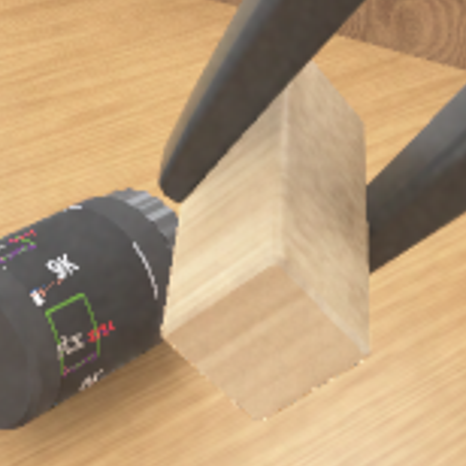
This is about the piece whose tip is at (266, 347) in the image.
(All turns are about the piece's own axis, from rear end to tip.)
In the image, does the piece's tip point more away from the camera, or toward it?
toward
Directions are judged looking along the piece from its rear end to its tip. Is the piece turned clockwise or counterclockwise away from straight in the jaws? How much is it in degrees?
counterclockwise, 11.0 degrees
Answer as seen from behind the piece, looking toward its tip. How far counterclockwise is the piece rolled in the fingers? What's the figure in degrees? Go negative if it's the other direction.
11.0
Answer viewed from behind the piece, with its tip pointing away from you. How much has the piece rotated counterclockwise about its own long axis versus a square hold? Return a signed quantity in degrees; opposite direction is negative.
11.0
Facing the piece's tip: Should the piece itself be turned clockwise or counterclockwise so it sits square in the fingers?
counterclockwise
